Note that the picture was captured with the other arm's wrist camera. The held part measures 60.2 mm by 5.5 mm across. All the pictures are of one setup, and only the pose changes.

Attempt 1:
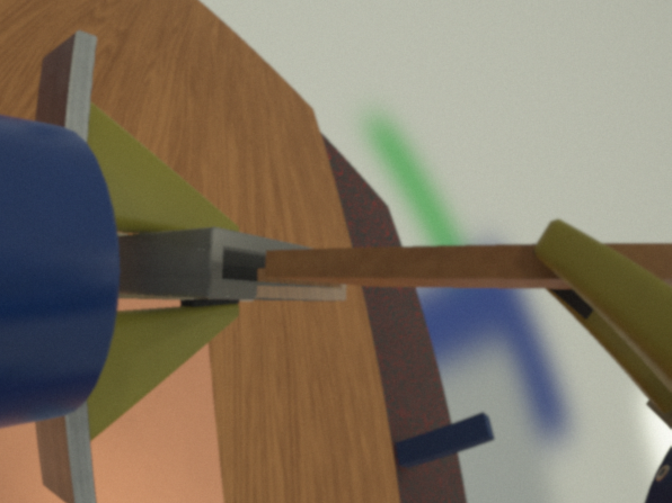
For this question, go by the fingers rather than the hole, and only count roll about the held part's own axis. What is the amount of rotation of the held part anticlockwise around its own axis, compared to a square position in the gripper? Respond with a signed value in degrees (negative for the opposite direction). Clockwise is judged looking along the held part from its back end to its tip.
0
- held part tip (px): (329, 272)
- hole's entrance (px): (295, 272)

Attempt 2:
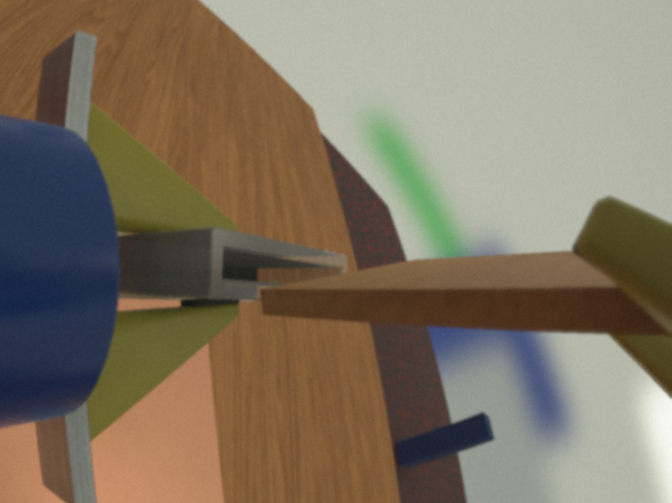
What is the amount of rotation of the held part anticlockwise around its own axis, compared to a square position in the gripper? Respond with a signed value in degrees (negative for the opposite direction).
10
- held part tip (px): (353, 282)
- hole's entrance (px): (295, 272)

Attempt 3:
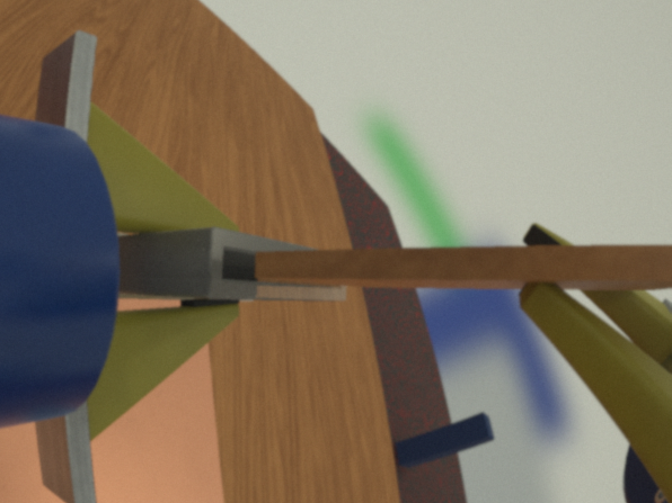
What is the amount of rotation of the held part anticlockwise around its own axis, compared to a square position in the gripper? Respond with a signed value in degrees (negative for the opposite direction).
-19
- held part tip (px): (320, 273)
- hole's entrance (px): (295, 272)

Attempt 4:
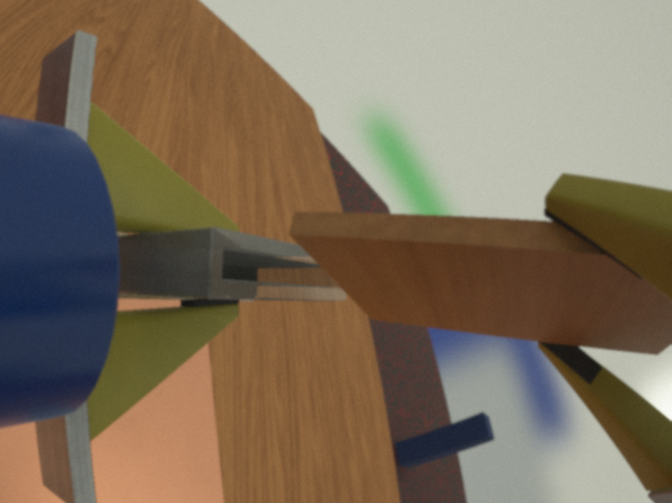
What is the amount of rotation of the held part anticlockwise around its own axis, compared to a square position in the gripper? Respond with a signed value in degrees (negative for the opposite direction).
6
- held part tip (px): (341, 276)
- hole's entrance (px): (295, 272)

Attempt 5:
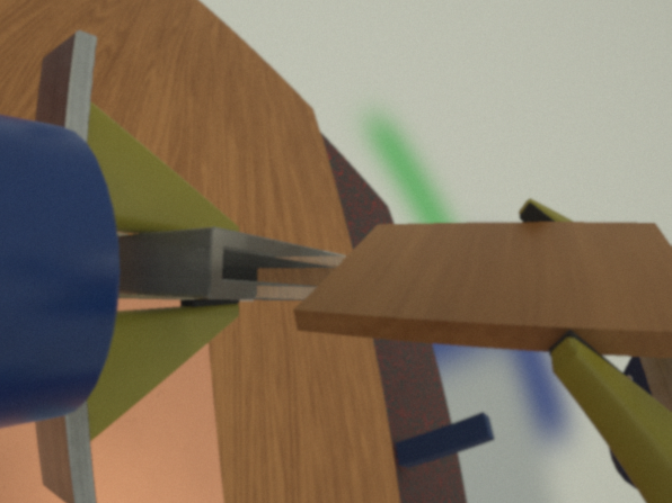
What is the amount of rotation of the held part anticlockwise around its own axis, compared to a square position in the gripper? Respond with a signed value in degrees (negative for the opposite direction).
-5
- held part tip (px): (345, 267)
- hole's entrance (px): (295, 272)
